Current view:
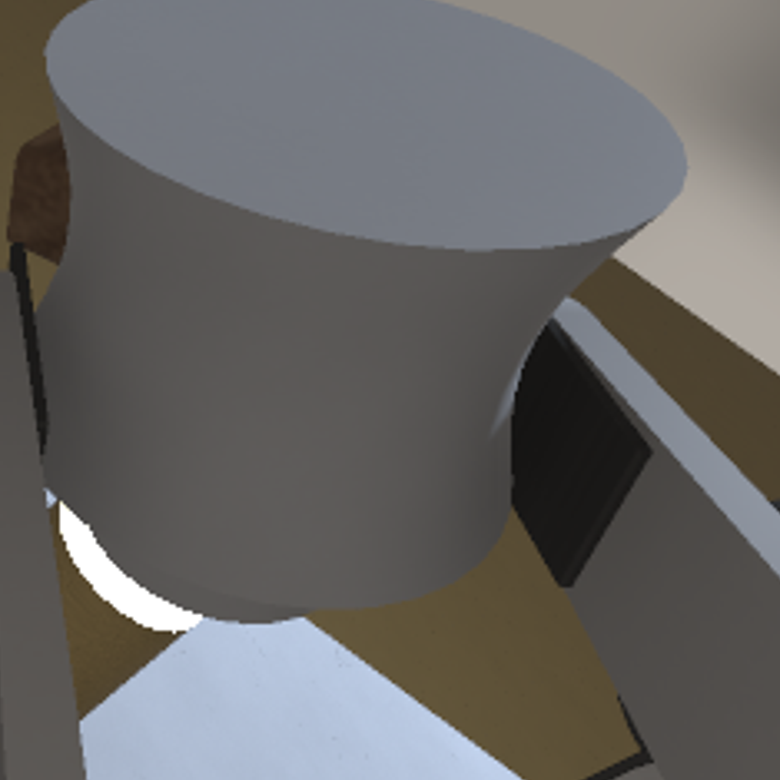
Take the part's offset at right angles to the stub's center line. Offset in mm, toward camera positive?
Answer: 3.7 mm

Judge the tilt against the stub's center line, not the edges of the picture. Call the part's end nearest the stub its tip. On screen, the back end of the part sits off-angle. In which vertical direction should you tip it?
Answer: Down

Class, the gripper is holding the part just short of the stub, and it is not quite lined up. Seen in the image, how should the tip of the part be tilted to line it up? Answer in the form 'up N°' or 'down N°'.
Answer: up 21°

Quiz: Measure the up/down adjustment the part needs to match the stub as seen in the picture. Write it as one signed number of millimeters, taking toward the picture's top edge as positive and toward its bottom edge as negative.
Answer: +3.1 mm

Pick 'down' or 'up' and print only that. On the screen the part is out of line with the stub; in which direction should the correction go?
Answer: up

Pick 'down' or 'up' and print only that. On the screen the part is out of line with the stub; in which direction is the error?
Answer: down

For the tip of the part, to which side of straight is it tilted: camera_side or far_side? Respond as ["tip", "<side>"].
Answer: ["tip", "far_side"]

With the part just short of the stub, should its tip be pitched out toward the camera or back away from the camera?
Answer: Out toward the camera
